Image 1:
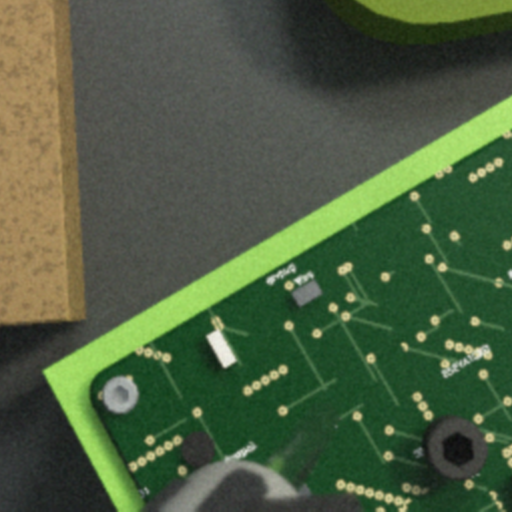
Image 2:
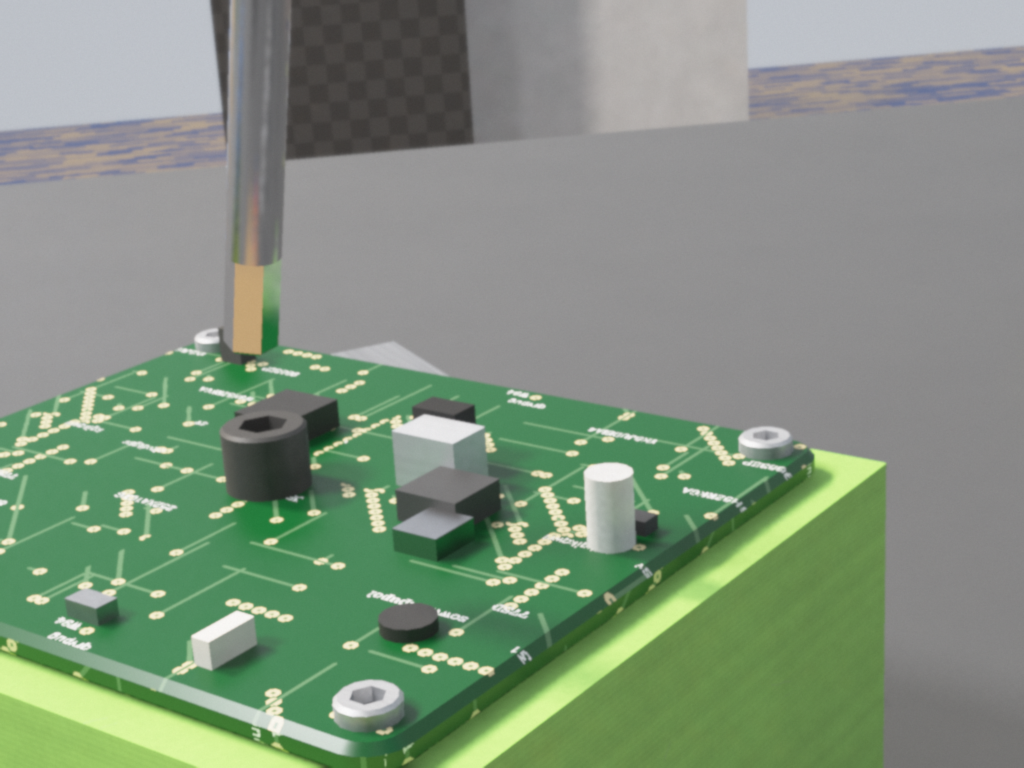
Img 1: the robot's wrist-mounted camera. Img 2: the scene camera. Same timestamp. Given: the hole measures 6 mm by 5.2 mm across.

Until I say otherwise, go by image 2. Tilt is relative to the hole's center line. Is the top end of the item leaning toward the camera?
Yes

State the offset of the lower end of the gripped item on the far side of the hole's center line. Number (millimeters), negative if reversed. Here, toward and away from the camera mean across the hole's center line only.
-24.4

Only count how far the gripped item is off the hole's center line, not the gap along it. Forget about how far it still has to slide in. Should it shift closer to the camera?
No
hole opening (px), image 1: (457, 449)
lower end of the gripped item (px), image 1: (324, 418)
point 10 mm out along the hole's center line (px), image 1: (467, 456)
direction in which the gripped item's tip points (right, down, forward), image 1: [0.23, 0.10, 0.97]
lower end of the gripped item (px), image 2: (250, 345)
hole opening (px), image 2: (262, 424)
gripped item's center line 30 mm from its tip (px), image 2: (259, 59)
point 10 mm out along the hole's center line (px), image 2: (253, 343)
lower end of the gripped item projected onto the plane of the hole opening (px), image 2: (268, 501)
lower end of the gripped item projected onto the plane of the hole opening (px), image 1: (318, 409)

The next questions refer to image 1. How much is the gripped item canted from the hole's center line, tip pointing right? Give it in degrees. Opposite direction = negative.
+10

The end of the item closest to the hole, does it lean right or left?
It leans right.
